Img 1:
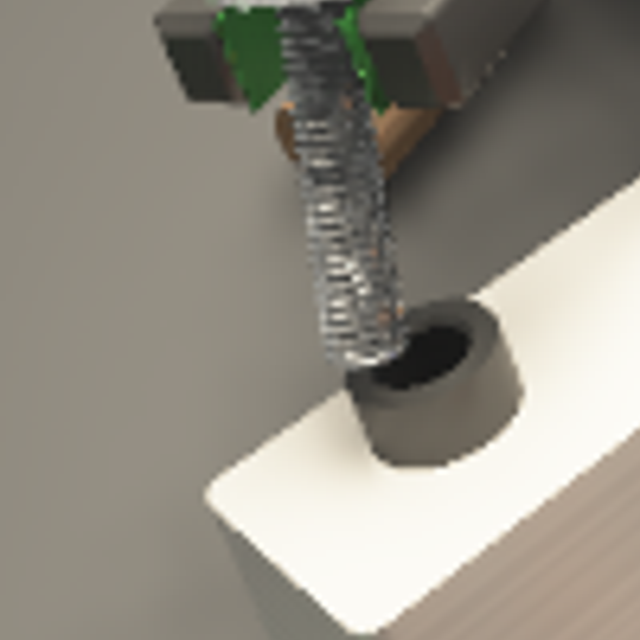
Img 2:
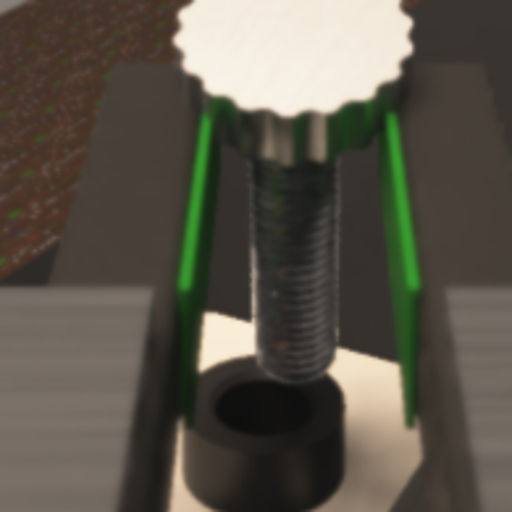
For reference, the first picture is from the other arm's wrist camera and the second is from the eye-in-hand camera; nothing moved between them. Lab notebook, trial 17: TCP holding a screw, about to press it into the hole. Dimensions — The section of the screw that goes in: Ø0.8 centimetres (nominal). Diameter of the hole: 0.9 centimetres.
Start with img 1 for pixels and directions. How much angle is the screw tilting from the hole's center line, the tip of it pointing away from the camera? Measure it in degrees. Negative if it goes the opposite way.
-13
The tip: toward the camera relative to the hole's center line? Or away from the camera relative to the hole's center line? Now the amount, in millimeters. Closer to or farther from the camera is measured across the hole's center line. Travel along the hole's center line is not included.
0.6 mm toward
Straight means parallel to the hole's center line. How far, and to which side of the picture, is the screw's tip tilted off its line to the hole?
13° to the left
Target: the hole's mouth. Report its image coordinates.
x=421, y=352
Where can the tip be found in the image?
x=366, y=352
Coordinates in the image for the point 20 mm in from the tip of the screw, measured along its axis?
x=336, y=142
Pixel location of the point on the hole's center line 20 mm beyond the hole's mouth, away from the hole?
x=351, y=175
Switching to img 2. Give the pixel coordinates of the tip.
x=295, y=352
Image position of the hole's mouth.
x=263, y=401
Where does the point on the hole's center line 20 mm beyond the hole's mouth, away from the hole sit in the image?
x=264, y=209
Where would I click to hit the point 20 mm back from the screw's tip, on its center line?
x=294, y=206
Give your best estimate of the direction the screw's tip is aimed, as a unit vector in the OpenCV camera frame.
[0.00, 0.81, 0.59]
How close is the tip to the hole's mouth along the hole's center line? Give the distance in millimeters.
2.8 mm
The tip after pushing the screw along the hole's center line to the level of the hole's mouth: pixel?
x=294, y=378
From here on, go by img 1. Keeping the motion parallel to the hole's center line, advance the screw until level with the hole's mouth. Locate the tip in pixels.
x=376, y=377
